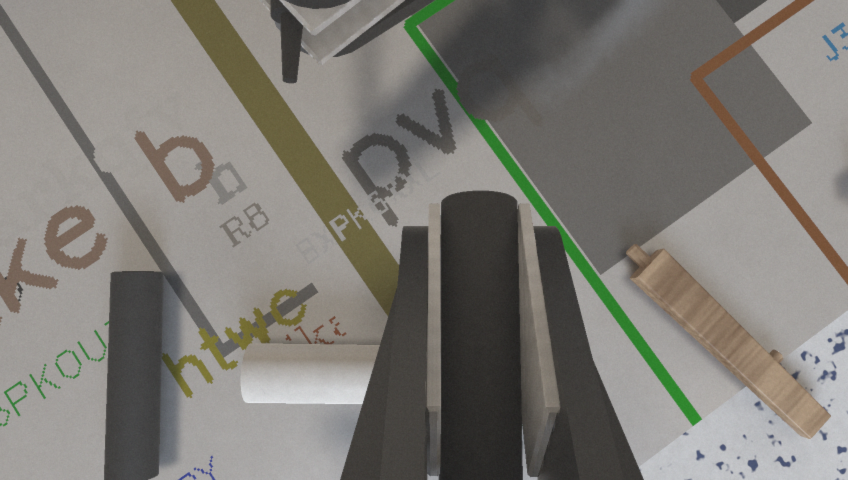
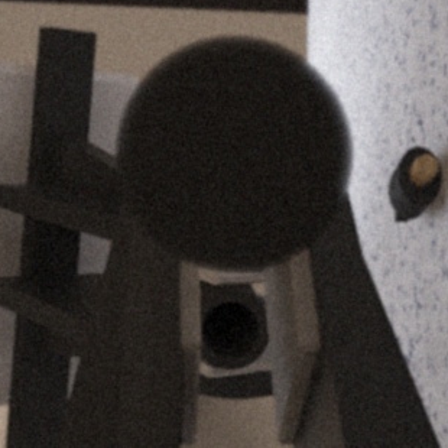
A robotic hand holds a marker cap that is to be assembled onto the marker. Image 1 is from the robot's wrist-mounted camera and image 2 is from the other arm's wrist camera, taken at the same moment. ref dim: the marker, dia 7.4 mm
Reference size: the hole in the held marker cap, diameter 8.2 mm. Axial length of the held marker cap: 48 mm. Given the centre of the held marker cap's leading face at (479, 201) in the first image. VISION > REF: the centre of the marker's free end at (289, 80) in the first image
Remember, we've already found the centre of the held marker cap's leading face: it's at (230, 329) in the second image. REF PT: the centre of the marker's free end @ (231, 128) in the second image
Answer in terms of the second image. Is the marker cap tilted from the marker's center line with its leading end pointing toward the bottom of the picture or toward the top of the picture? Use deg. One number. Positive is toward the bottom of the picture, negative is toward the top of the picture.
+1.0
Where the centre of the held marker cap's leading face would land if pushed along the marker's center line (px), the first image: (478, 85)
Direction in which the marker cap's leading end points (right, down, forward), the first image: [0.01, -0.97, 0.22]
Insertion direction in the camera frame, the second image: [-0.07, -0.03, -1.00]
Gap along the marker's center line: 18 mm
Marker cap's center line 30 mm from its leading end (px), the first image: (480, 403)
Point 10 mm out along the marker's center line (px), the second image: (231, 127)
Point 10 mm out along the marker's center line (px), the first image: (287, 143)
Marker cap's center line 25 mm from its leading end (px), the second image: (216, 292)

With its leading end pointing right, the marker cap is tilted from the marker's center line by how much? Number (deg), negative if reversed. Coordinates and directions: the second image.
+5.4

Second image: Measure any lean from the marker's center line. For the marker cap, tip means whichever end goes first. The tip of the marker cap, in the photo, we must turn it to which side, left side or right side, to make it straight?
left
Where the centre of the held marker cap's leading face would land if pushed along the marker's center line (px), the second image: (230, 366)
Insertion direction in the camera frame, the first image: [0.00, -0.99, 0.13]

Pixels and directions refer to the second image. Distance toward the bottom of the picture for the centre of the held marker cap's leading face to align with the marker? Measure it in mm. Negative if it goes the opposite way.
-29

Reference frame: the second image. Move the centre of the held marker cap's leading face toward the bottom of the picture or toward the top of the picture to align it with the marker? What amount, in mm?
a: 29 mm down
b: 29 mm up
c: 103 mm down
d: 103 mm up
b
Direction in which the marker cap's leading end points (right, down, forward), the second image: [0.02, -0.01, -1.00]

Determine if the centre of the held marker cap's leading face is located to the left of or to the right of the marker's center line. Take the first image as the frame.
Right

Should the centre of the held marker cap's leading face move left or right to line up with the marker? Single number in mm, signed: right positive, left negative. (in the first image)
-29
